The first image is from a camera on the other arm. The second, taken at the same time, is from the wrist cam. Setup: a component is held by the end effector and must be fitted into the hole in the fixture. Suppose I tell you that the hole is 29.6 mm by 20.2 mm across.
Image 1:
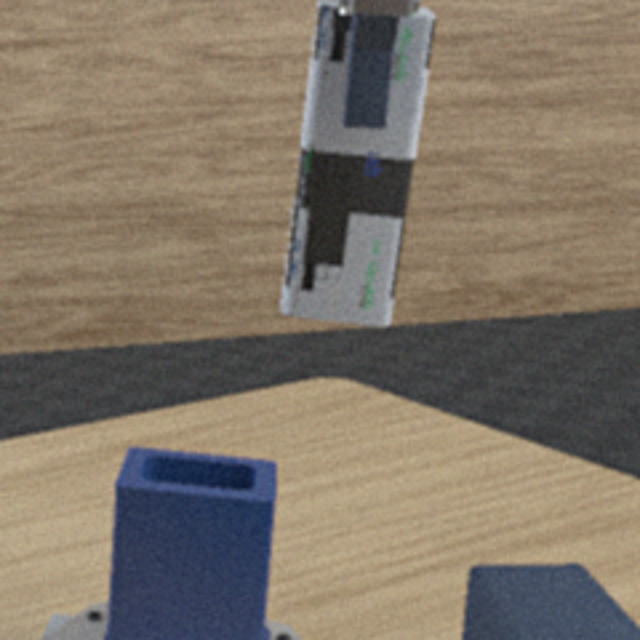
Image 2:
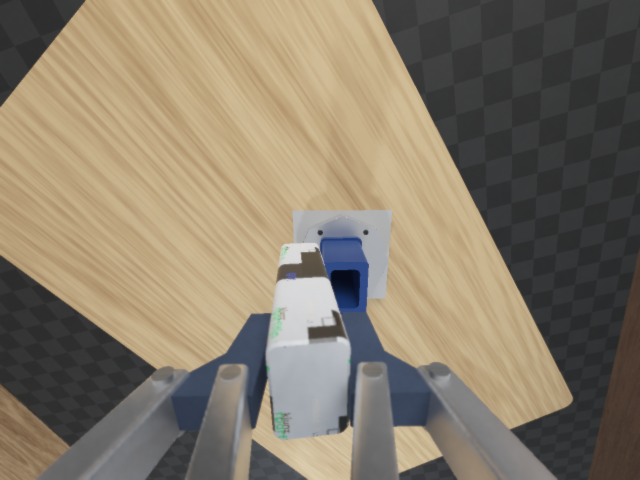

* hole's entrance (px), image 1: (198, 472)
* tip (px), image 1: (334, 311)
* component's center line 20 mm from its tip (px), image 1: (344, 240)
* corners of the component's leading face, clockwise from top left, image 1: (284, 296), (383, 307), (387, 328), (283, 316)
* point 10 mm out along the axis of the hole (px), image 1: (201, 436)
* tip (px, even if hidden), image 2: (300, 269)
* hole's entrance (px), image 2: (345, 289)
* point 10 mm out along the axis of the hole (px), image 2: (346, 296)
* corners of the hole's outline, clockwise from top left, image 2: (330, 269), (360, 269), (358, 308), (330, 308)
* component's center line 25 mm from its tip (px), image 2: (302, 290)
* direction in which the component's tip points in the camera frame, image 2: [-0.12, -0.30, 0.95]
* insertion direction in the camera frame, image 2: [-0.01, -0.33, 0.94]
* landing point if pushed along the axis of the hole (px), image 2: (305, 245)
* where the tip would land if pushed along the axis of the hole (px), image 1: (321, 452)
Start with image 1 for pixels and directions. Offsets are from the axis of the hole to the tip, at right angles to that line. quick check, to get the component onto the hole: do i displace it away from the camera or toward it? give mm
toward the camera, 26.4 mm
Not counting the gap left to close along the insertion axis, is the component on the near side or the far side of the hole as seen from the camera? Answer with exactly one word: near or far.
far
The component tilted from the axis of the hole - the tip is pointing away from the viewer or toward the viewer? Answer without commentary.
away
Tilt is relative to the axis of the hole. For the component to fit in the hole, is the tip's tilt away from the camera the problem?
Yes
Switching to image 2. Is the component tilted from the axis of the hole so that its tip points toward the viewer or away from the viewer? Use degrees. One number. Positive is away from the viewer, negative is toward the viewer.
2
